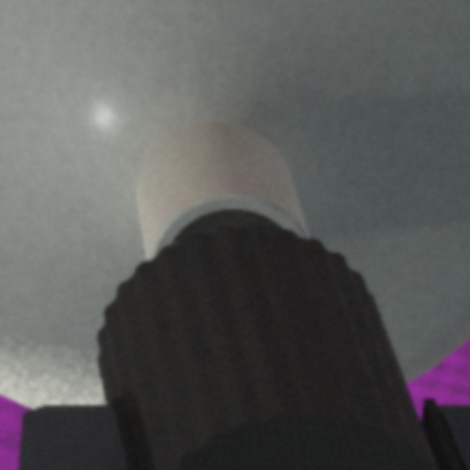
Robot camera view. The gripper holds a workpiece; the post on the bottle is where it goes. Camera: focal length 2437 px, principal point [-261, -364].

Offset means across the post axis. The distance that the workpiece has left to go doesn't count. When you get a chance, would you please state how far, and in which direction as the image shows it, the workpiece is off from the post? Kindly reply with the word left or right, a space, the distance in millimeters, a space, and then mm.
left 0.7 mm
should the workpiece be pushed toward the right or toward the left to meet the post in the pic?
toward the right
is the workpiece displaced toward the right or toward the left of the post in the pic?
toward the left
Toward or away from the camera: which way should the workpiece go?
Away from the camera
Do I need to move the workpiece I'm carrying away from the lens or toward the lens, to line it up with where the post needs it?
I need to move it away from the lens.
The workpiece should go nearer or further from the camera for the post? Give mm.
Further, 0.9 mm.
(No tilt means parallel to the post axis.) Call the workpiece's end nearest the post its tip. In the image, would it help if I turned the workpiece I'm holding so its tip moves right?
Yes
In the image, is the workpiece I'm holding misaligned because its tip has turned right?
No
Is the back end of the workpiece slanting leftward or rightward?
It slants rightward.
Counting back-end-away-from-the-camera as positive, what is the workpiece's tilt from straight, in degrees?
8 degrees
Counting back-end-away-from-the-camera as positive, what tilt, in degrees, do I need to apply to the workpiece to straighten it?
-8 degrees
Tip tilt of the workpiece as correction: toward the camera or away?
As correction, the tip should be tilted 8° away from the camera.
